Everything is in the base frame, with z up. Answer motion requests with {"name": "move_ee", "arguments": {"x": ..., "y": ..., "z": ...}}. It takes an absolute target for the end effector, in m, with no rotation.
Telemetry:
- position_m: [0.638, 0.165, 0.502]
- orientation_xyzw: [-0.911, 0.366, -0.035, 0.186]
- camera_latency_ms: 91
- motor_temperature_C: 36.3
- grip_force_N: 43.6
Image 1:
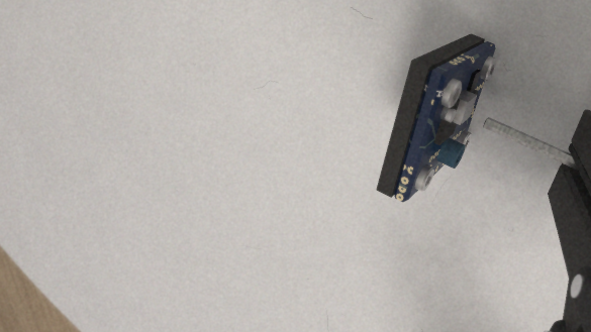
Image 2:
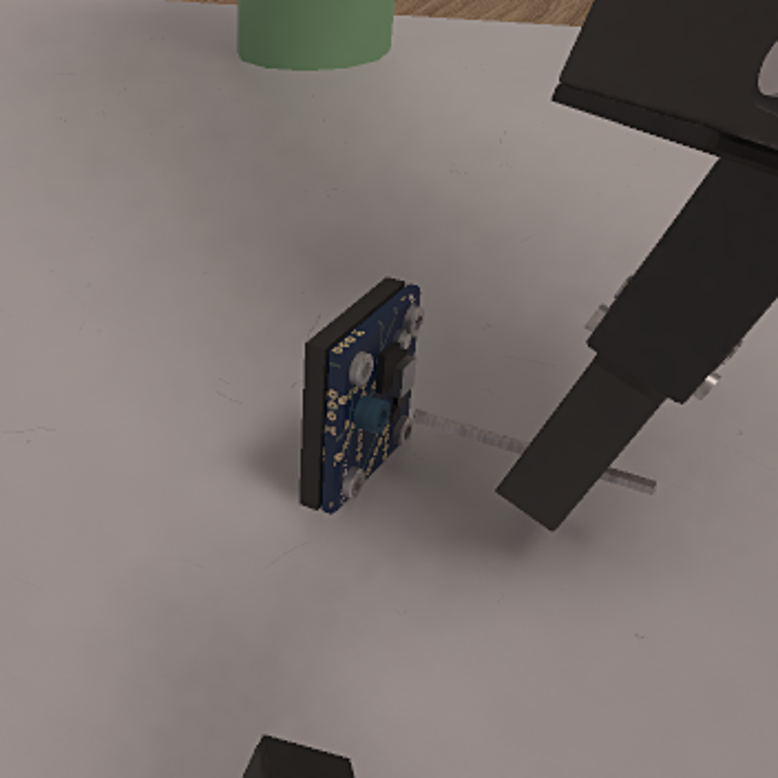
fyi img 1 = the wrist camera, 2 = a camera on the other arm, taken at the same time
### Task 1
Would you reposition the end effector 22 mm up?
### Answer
{"name": "move_ee", "arguments": {"x": 0.638, "y": 0.165, "z": 0.524}}
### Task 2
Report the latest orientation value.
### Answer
[-0.911, 0.366, -0.035, 0.186]
